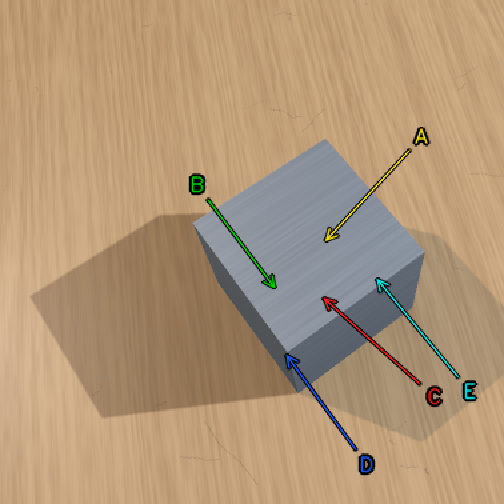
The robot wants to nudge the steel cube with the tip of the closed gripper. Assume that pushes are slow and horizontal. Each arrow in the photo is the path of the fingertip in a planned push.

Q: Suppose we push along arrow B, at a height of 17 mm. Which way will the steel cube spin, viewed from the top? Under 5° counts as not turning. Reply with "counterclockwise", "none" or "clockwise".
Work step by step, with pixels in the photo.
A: The push goes from (208, 199) to (274, 287).
In the photo, it goes mostly down.
The center of mass is at (311, 268). Projected to the push's height, it's at (312, 278).
The push's line passes left of the center of mass.
Pushing down, left of the center of mass, turns it counterclockwise.
Answer: counterclockwise
